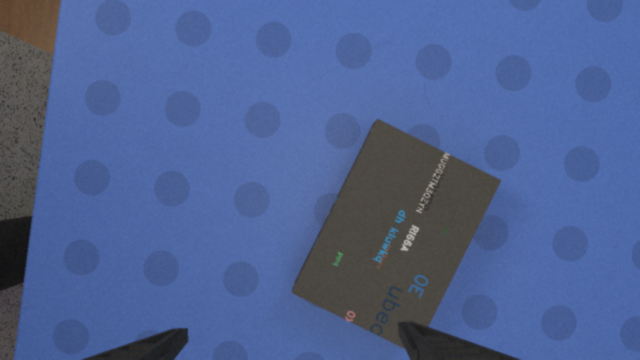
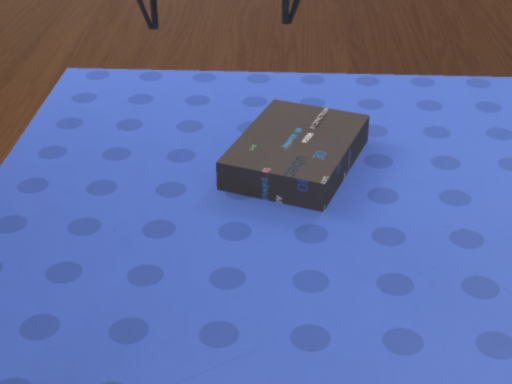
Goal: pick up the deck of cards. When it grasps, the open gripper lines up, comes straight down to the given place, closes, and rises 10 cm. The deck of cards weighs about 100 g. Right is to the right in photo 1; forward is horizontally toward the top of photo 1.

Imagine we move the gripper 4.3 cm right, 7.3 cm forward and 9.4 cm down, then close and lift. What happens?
A finger catches its edge, and pushes it aside.
